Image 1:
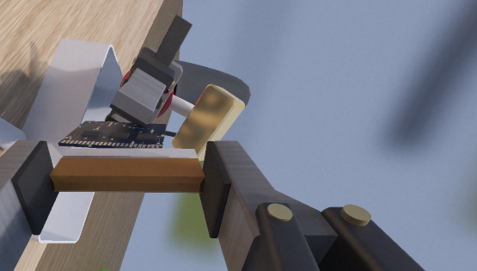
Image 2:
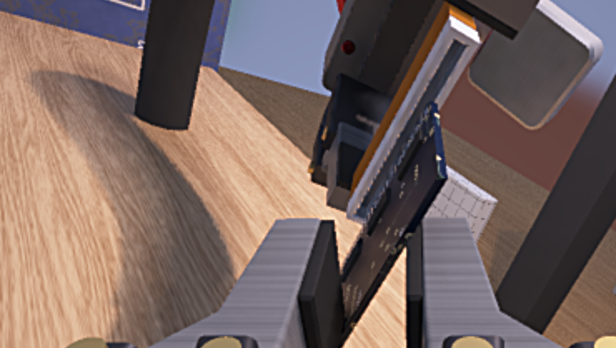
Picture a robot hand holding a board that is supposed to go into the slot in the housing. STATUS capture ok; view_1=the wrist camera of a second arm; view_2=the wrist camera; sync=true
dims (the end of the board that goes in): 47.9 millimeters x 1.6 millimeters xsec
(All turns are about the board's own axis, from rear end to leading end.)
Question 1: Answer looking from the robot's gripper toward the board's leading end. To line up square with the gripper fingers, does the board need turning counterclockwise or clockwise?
counterclockwise

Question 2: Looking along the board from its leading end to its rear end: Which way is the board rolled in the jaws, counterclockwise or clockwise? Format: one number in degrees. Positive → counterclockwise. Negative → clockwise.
+28.7

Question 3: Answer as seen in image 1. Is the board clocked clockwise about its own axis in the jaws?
no

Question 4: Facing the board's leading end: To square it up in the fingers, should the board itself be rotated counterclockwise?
no
